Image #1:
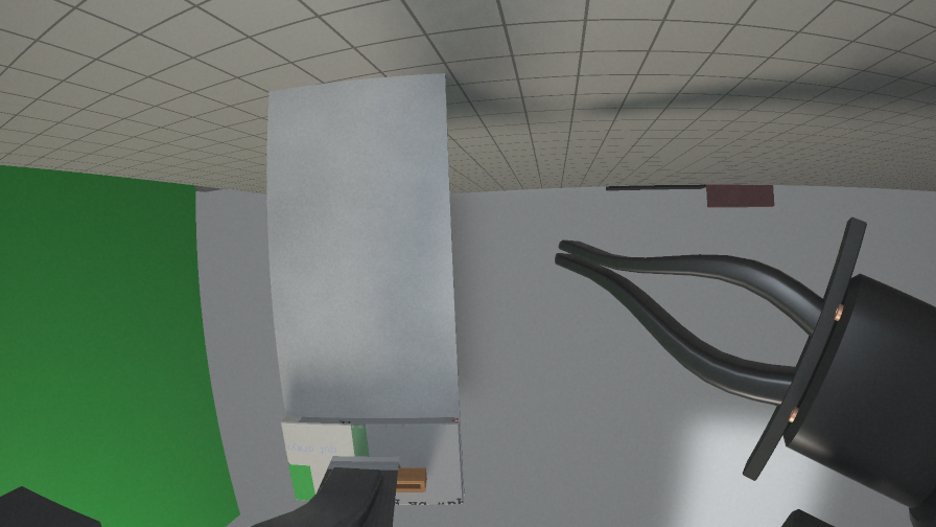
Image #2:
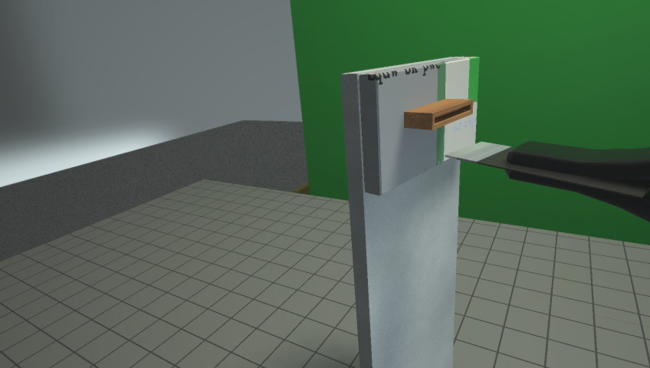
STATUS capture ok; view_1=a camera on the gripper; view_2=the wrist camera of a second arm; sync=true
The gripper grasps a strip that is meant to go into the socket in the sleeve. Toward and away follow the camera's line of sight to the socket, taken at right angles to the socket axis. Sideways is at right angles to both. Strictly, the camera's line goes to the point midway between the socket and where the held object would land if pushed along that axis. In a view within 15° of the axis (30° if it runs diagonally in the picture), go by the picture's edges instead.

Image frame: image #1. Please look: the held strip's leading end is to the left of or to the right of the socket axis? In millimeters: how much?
Left, 9.8 mm
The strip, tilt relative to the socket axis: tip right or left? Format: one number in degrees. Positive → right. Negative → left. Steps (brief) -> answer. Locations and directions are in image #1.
Tip at (365, 457)
10 mm back along its center line: (362, 470)
If it were straight, that would be at (359, 471)
The difference has a component of 1.9 px right
At about 3.18 px/mm, that's 1.9 / 3.18 = 0.6 mm
Its tail end leans asin(0.6 / 10) = 3° that way, so its tip points left
Final answer: -3
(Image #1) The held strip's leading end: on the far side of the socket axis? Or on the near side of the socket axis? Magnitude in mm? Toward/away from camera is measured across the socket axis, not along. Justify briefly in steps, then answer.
Image #1: tip at (365, 457), socket at (386, 486)
Image #2: tip at (464, 148), socket at (454, 113)
Let g be the gap along the axis, d the offset away from image #1's camera, and s the offset to the right in image #1
s ≈ -9.8 mm
In image #1 it looks -7.5 mm out along the axis: 0.54 g + 0.84 d + 0.05 s = -7.5
In image #2 it looks 4.3 mm out along the axis: 0.91 g + 0.09 d - 0.41 s = 4.3
Solving: g = 1.2 mm, d = -9.1 mm
Final answer: Near side, 9.1 mm
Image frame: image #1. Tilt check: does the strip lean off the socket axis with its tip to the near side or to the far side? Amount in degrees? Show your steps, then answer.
Tip at (365, 457)
10 mm back along its center line: (362, 470)
If it were straight, that would be at (359, 471)
The difference has a component of 2.1 px to the near side
At about 2.58 px/mm, that's 2.1 / 2.58 = 0.8 mm
Its tail end leans asin(0.8 / 10) = 5° that way, so its tip points to the far side
Final answer: Far side, 5°
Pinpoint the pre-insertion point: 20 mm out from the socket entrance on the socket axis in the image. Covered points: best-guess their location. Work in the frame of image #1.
(376, 518)
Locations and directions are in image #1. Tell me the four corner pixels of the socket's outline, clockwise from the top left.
(352, 483), (420, 484), (420, 488), (353, 487)
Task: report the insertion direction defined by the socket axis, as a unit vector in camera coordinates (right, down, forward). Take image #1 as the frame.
[-0.02, -0.05, 1.00]
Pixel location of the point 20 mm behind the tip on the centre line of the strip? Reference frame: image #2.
(529, 161)
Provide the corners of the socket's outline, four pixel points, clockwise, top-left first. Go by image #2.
(435, 117), (471, 104), (470, 110), (435, 123)
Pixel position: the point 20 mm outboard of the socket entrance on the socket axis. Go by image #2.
(525, 117)
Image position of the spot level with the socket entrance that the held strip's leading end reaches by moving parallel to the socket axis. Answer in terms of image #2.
(460, 148)
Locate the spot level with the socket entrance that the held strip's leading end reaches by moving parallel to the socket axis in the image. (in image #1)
(366, 456)
